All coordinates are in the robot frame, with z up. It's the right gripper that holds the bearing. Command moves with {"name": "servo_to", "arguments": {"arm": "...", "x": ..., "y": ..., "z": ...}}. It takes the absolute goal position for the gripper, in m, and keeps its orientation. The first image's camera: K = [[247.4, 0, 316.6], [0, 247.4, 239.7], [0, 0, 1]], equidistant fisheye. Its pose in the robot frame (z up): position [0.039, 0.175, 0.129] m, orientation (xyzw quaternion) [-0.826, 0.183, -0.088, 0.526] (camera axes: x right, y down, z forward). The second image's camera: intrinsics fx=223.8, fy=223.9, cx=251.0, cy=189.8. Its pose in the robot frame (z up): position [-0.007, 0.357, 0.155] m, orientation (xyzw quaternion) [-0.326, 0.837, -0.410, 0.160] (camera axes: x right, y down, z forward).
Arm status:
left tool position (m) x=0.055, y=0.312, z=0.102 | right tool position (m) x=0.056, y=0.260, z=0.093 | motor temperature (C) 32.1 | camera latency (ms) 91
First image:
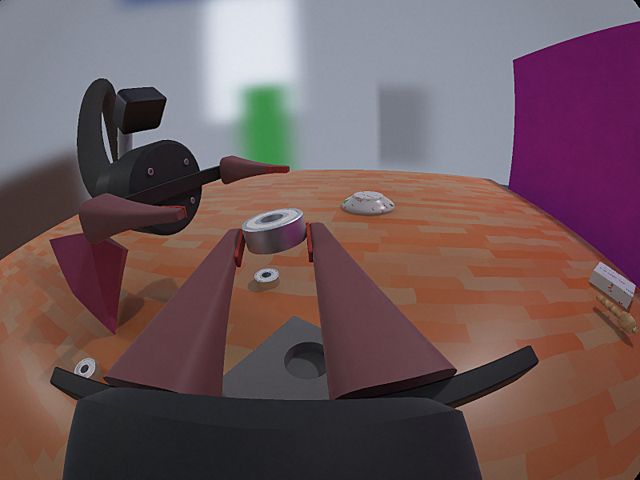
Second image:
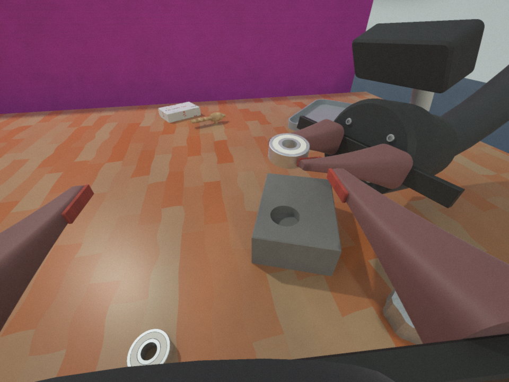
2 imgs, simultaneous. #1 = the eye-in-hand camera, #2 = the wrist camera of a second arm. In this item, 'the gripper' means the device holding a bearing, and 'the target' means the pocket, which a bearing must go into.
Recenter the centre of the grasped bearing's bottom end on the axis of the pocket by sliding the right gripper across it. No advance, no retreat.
{"name": "servo_to", "arguments": {"arm": "right", "x": 0.060, "y": 0.248, "z": 0.093}}
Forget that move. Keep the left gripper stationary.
{"name": "servo_to", "arguments": {"arm": "left", "x": 0.055, "y": 0.312, "z": 0.102}}
